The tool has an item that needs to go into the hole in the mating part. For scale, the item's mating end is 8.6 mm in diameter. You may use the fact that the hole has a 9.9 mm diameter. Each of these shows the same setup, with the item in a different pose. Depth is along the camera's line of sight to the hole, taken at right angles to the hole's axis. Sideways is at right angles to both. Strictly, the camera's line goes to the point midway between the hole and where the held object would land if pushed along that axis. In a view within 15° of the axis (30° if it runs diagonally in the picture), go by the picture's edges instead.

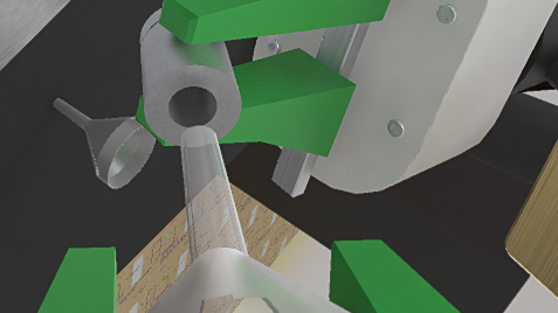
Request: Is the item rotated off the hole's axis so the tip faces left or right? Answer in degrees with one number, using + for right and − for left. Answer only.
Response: 0
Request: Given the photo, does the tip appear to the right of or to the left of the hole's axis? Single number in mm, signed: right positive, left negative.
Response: 0.0
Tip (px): (198, 140)
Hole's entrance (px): (192, 107)
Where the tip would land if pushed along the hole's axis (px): (192, 107)

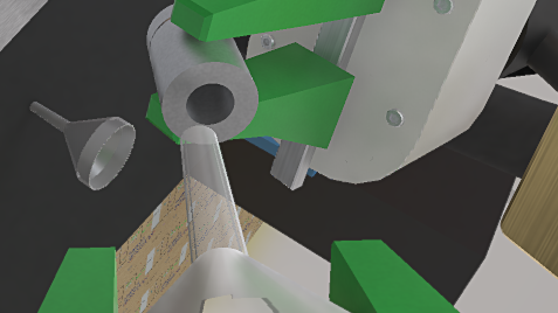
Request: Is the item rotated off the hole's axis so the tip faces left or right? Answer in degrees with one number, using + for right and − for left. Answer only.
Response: +4
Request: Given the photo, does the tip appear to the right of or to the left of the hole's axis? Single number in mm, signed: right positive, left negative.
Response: -4.3
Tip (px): (198, 140)
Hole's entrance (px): (210, 104)
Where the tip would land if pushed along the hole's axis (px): (188, 107)

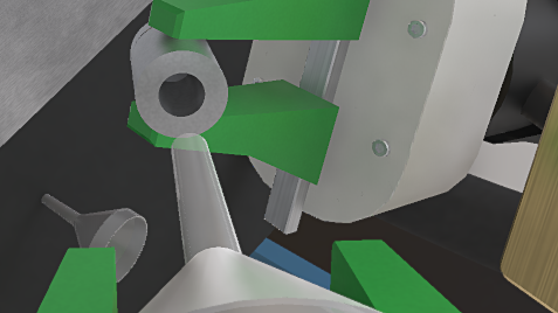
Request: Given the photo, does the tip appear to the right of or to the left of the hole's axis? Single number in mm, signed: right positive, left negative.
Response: -1.5
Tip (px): (189, 148)
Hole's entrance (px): (181, 95)
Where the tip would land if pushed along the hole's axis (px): (179, 112)

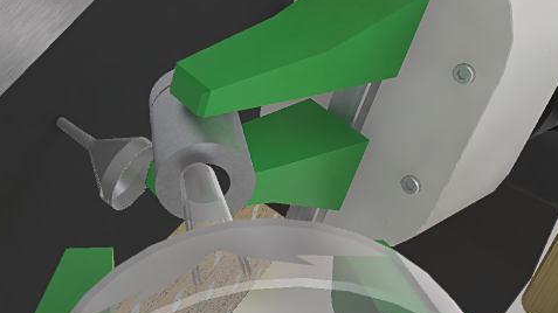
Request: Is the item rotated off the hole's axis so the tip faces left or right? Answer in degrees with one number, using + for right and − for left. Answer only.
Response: -2
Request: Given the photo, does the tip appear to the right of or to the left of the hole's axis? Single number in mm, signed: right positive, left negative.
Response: -1.3
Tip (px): (197, 179)
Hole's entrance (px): (205, 183)
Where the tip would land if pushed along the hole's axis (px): (196, 170)

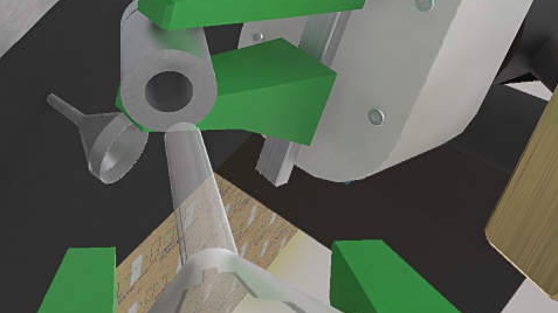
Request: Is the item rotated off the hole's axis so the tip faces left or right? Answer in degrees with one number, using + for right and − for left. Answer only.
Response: -3
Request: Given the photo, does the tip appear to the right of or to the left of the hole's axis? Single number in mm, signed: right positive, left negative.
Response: +1.5
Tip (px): (182, 137)
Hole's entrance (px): (168, 92)
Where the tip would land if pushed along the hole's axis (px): (177, 97)

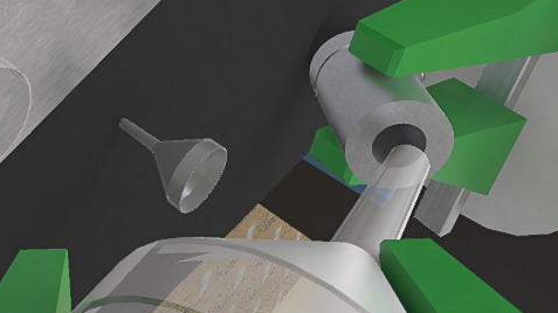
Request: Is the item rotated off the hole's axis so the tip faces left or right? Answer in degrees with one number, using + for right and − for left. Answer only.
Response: +28
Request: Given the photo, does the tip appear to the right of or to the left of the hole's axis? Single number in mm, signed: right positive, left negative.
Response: +0.1
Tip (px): (409, 161)
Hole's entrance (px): (399, 146)
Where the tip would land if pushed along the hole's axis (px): (399, 146)

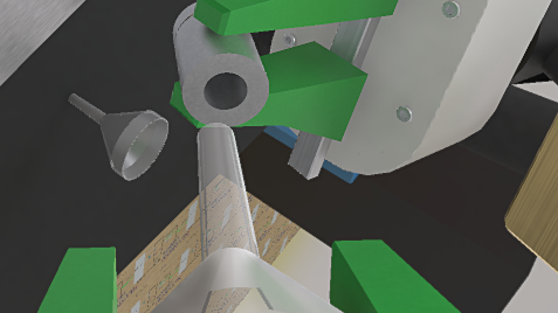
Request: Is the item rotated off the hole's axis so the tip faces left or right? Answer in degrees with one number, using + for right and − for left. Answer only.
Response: +3
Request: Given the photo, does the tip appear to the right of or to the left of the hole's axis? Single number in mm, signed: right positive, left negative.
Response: -4.2
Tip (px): (215, 137)
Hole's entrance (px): (225, 91)
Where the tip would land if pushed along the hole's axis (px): (200, 66)

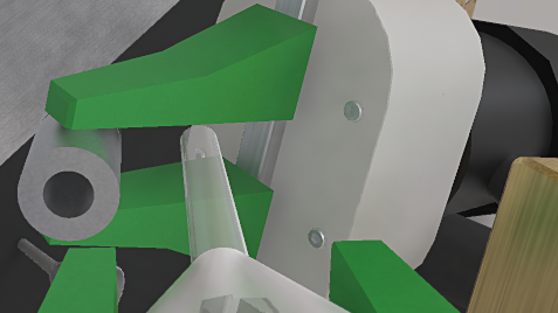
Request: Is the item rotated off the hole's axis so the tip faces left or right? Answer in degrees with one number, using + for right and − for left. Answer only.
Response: -1
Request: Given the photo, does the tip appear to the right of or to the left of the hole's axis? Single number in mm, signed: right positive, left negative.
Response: +24.7
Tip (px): (198, 140)
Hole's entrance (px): (68, 194)
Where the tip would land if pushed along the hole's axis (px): (198, 138)
